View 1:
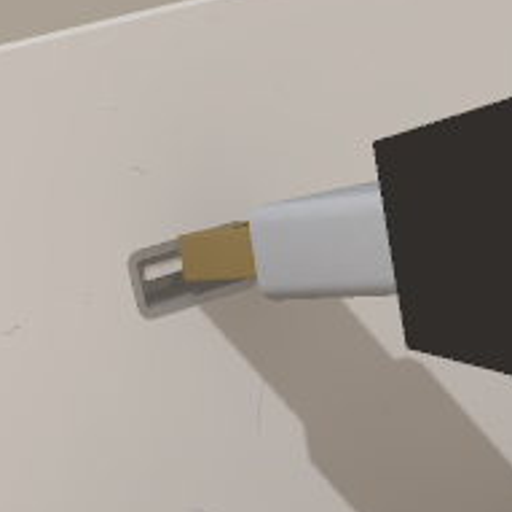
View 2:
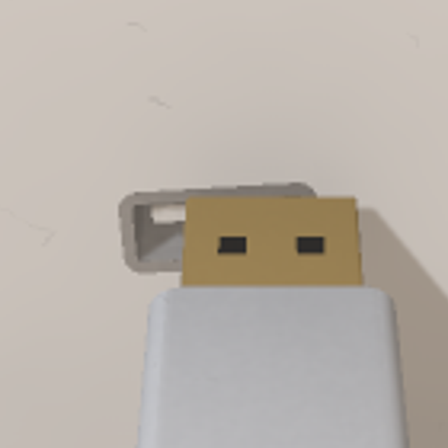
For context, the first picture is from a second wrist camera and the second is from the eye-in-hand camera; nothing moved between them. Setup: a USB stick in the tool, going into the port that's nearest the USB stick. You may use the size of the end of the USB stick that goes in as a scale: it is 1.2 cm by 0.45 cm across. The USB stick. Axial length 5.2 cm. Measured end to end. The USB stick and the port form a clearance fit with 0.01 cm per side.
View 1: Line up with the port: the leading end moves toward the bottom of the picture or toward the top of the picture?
Down
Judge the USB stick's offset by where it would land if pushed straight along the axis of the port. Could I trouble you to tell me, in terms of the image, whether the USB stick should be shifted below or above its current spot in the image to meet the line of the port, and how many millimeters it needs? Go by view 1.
Below, 1.7 mm
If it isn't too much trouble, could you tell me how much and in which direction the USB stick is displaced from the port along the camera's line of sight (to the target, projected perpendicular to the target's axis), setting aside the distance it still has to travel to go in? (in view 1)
3.6 mm away from the camera
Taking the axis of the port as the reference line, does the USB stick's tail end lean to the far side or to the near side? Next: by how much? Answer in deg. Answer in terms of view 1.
Far side, 0.1°
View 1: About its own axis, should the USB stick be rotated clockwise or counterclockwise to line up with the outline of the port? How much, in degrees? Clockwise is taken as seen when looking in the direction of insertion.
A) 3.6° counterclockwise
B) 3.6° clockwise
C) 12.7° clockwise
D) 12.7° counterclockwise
A
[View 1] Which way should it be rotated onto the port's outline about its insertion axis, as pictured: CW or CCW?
CCW
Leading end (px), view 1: [231, 248]
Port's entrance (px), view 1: [193, 269]
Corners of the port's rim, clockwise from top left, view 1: [135, 261], [239, 230], [250, 278], [146, 310]
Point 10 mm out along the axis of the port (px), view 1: [265, 262]
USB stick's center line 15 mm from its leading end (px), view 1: [346, 238]
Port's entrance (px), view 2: [219, 228]
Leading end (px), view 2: [271, 222]
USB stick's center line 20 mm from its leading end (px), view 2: [272, 426]
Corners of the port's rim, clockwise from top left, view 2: [131, 204], [303, 194], [307, 251], [137, 261]
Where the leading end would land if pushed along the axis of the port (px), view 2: [271, 211]
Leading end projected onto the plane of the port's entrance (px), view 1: [222, 249]
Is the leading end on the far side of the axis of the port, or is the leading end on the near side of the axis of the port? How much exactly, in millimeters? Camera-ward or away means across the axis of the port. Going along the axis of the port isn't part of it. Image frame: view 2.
Near side, 1.4 mm
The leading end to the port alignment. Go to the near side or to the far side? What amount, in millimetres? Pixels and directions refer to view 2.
Far side, 1.4 mm
